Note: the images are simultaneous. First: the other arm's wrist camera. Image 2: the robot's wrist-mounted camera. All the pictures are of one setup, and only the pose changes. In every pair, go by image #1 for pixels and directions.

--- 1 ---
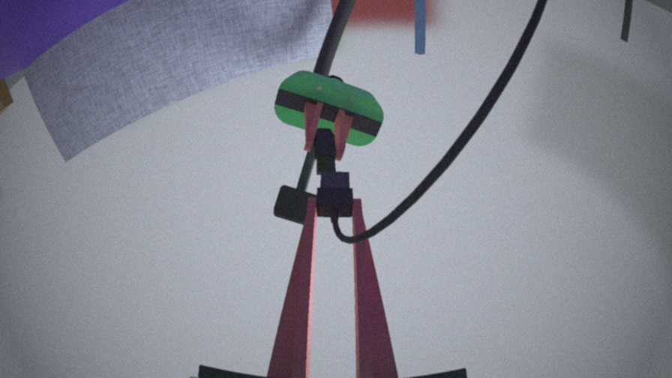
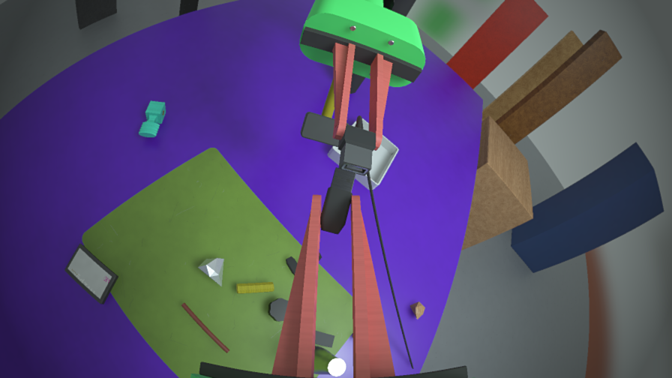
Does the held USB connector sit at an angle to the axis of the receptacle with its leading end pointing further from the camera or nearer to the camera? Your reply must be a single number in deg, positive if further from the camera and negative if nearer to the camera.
14

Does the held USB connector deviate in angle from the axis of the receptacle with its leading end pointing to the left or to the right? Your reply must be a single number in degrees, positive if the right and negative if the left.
5

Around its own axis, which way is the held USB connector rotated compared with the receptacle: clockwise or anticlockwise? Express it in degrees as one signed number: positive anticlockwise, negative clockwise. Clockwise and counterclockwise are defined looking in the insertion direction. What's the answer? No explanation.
9

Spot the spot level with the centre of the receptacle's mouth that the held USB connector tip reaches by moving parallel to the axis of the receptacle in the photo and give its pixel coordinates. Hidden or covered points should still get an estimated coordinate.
[326, 176]

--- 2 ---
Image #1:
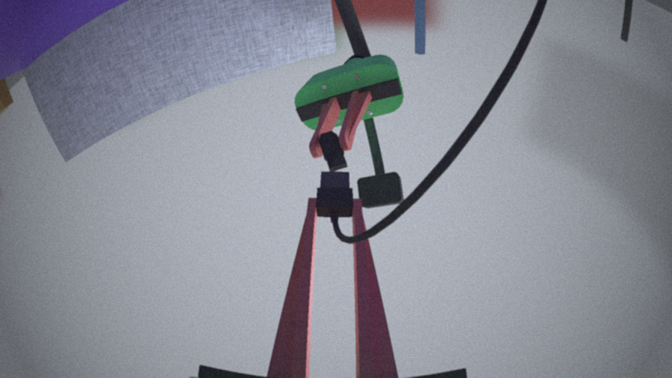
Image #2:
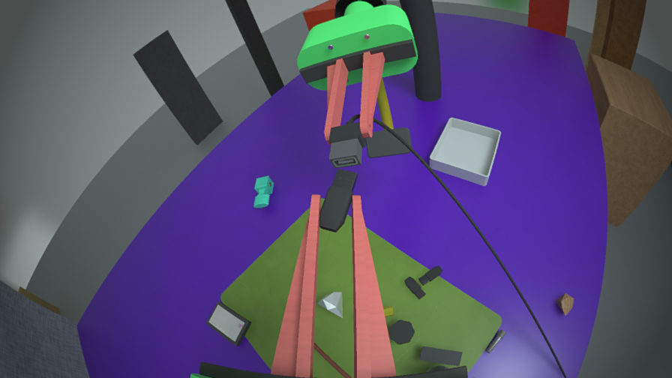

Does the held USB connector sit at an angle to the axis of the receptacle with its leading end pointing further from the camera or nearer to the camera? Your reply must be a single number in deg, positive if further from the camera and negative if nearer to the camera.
1

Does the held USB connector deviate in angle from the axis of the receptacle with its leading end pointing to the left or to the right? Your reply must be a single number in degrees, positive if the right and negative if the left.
14

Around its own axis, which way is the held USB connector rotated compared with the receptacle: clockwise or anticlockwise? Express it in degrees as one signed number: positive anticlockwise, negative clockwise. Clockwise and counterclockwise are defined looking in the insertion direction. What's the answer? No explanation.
-12

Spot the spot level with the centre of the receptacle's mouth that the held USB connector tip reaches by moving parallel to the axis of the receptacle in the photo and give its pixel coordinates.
[338, 175]

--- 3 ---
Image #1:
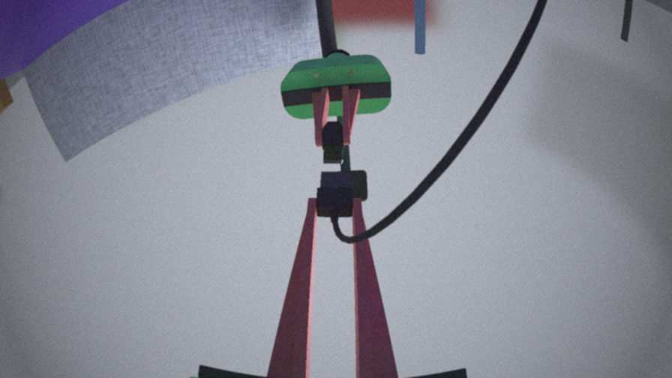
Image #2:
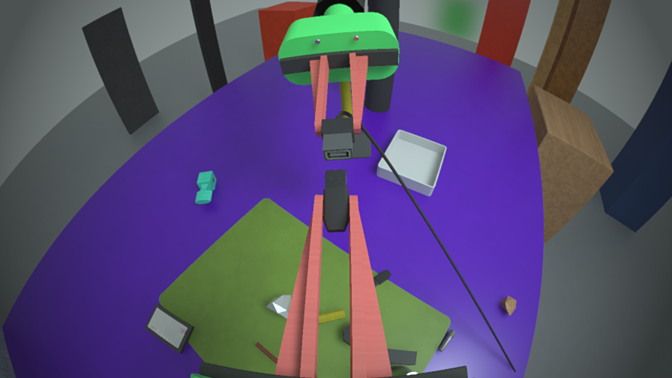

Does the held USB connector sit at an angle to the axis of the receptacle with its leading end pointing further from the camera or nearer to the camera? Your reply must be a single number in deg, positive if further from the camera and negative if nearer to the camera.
8

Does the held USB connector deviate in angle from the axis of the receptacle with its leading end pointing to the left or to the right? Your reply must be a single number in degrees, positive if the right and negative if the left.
0

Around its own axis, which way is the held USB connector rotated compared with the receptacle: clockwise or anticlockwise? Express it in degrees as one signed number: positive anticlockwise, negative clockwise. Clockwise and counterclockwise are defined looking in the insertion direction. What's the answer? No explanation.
-1

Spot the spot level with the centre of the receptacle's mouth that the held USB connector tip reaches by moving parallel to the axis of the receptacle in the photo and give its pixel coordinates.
[332, 171]

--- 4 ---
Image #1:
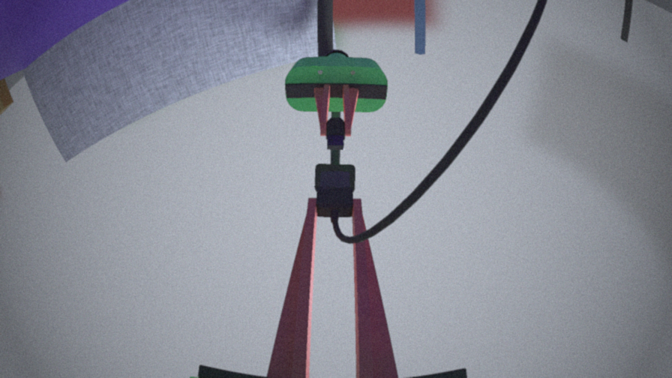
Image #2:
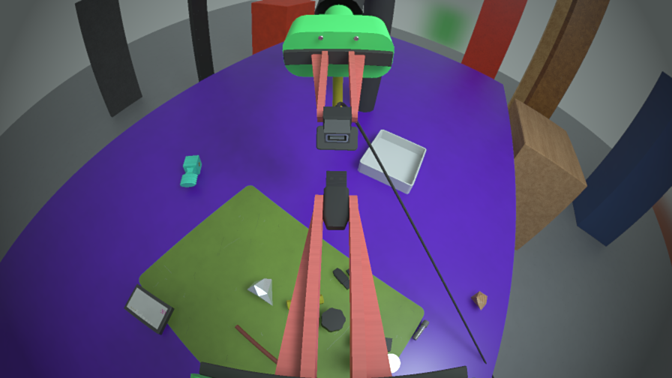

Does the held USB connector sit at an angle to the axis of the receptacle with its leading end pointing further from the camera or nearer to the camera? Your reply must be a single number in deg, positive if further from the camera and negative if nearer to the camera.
0

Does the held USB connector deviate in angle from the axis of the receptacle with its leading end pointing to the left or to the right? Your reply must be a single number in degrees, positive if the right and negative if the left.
0

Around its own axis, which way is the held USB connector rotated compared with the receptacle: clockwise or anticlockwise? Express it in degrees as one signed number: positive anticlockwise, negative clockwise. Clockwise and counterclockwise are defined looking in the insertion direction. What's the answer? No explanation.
0

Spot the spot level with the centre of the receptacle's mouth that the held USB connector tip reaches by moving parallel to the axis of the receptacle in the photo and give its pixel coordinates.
[335, 177]

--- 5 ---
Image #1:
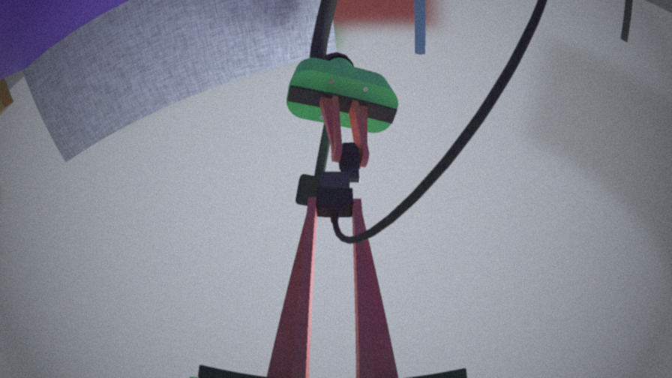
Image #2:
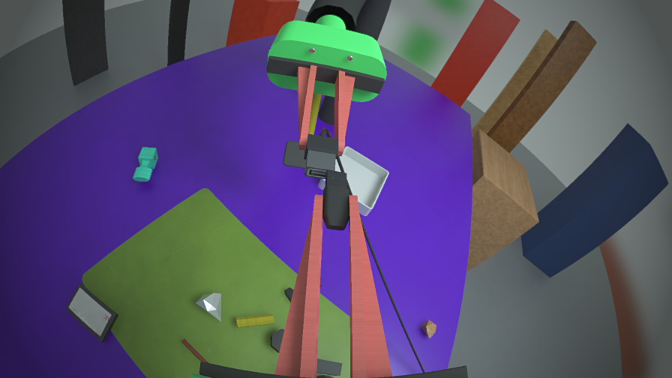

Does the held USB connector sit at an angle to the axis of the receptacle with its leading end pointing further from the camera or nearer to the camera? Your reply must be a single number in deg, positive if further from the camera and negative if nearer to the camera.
0

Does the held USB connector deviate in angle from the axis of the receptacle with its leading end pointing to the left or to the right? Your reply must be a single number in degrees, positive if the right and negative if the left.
0

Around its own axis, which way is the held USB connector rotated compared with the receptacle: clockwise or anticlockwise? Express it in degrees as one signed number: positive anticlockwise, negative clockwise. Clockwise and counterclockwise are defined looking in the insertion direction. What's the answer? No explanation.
-3

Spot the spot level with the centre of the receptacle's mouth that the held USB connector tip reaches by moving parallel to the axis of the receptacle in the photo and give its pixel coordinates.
[350, 180]

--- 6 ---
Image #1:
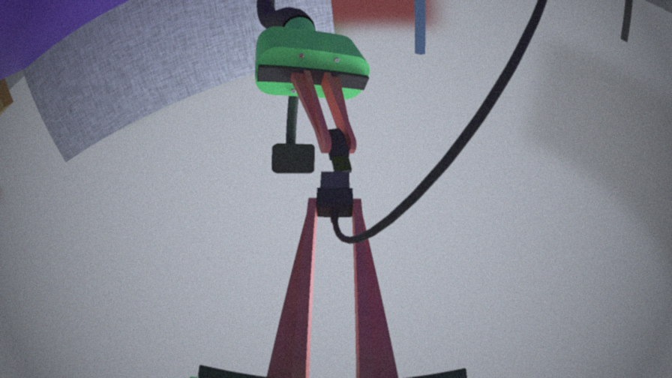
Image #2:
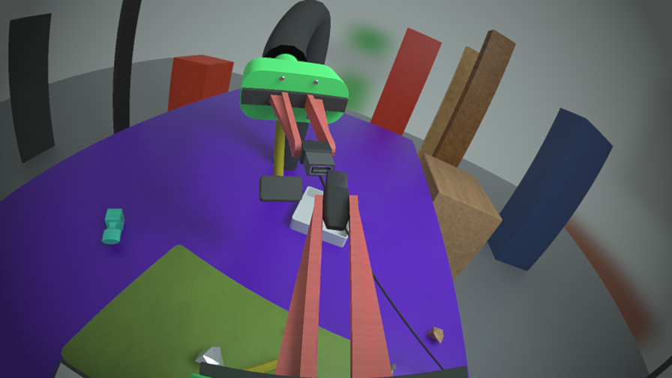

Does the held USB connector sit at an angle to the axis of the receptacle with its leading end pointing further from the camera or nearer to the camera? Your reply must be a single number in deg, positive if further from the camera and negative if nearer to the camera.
17

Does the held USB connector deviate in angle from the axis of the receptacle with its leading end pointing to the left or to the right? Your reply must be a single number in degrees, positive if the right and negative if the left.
11

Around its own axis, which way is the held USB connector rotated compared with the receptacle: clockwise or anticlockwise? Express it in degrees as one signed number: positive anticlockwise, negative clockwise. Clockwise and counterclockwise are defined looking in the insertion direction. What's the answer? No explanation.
0

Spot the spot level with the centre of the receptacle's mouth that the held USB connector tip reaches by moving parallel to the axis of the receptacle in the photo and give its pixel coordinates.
[343, 185]
